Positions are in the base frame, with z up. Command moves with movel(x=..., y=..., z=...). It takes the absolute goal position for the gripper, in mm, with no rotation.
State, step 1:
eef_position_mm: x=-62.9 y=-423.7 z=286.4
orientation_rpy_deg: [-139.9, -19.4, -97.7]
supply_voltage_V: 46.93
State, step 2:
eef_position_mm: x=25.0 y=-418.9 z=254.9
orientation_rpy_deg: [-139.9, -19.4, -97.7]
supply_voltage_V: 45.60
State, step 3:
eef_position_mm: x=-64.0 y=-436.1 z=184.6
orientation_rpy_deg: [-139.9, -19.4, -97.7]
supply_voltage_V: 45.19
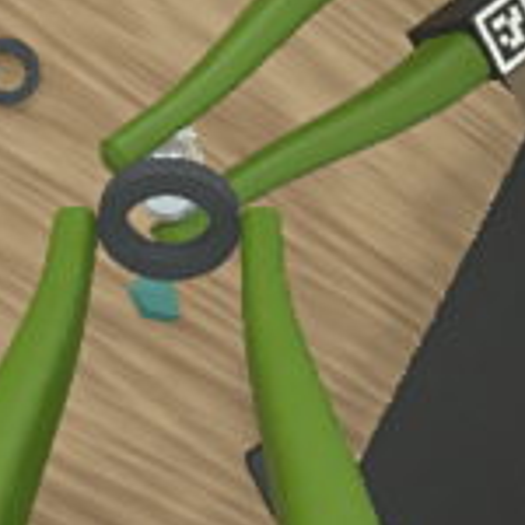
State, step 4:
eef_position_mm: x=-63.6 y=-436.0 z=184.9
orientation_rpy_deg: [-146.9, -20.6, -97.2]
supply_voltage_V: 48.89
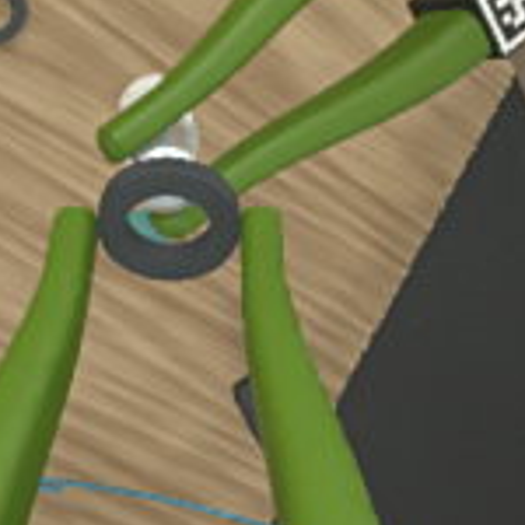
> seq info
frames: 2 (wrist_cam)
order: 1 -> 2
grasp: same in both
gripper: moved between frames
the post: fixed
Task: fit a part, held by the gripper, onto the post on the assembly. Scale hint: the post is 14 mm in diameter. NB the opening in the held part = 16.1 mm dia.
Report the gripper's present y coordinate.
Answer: -436.0 mm
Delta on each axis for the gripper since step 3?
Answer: x=0.4 y=0.1 z=0.3
